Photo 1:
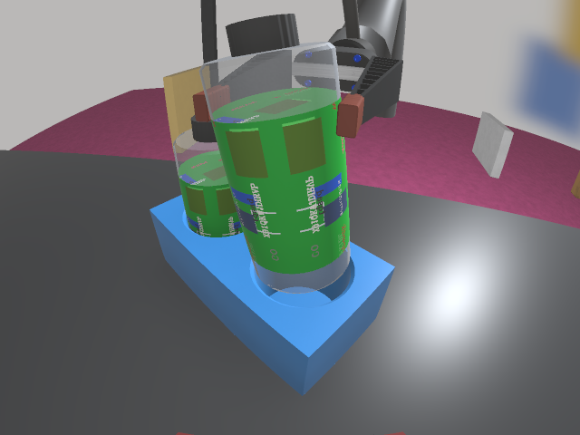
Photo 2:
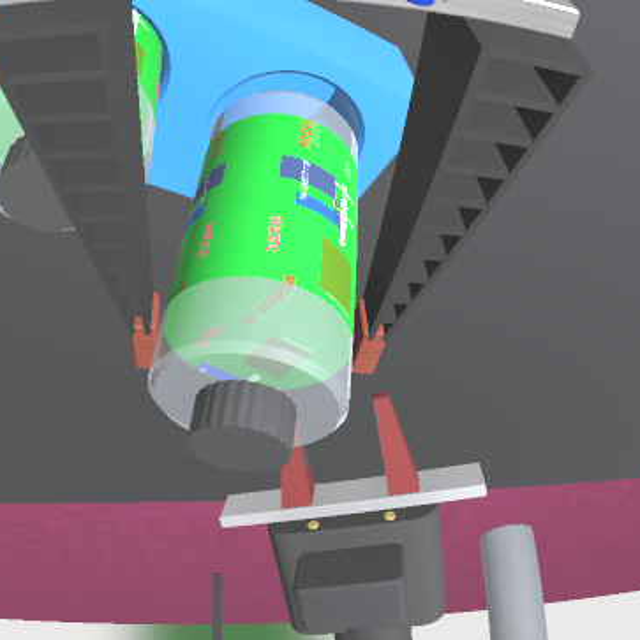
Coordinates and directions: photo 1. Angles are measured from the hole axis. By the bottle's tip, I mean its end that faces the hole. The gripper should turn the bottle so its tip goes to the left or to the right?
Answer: So the tip goes to the left.
